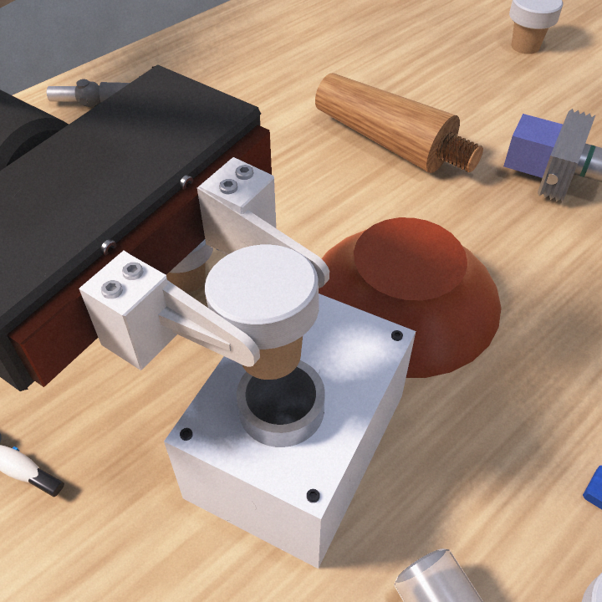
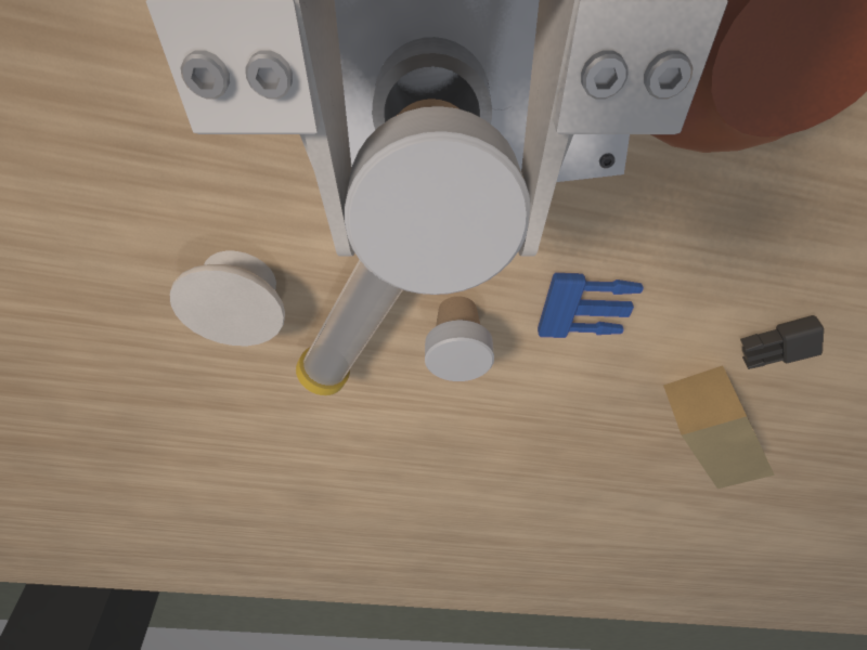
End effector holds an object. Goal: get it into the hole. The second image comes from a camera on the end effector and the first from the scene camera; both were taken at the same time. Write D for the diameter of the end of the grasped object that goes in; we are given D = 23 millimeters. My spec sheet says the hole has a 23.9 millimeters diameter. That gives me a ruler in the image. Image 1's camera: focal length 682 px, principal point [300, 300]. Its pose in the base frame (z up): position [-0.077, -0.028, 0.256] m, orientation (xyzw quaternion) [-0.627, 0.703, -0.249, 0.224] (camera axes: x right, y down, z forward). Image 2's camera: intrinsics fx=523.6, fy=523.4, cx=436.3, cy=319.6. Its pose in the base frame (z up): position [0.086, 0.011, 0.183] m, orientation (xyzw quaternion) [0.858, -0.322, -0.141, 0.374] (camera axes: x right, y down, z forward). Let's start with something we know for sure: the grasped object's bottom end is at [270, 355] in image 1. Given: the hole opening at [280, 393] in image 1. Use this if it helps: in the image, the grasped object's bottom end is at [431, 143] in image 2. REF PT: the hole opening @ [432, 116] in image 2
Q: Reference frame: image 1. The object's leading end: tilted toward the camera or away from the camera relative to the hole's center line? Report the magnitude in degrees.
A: 5° toward
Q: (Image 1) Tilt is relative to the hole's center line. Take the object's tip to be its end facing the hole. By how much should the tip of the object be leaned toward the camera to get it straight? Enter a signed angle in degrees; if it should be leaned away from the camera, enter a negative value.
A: -5°
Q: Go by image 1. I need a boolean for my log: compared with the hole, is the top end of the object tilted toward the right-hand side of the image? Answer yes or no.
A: no
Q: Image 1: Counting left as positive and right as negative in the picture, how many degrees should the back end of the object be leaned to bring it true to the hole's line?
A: -2°
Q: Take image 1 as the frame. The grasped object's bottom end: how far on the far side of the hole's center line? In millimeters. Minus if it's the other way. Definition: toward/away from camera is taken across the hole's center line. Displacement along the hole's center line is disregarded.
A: 2
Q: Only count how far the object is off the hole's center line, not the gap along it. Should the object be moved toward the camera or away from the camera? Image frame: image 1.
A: toward the camera
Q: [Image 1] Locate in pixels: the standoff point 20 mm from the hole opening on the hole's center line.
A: [279, 359]
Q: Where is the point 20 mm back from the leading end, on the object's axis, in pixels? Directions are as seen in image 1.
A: [265, 312]
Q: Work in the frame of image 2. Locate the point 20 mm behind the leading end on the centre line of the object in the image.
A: [435, 187]
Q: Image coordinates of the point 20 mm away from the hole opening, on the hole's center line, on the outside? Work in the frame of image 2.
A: [431, 158]
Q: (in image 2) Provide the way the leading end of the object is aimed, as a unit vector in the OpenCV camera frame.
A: [-0.05, -0.67, 0.74]
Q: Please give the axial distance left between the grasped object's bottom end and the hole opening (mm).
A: 20
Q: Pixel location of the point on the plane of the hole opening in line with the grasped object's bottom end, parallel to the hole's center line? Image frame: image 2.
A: [431, 103]
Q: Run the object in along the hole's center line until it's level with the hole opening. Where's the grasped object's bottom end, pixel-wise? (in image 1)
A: [272, 388]
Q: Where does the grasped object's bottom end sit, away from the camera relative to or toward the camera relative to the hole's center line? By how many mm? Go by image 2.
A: 3 mm toward
